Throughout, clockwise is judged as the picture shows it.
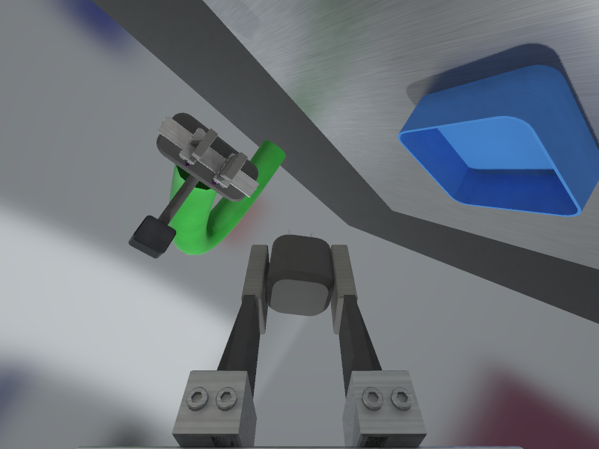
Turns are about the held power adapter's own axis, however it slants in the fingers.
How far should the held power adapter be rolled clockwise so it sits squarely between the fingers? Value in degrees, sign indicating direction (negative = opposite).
-9
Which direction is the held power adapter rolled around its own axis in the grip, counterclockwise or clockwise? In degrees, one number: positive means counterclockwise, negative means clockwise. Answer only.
-9
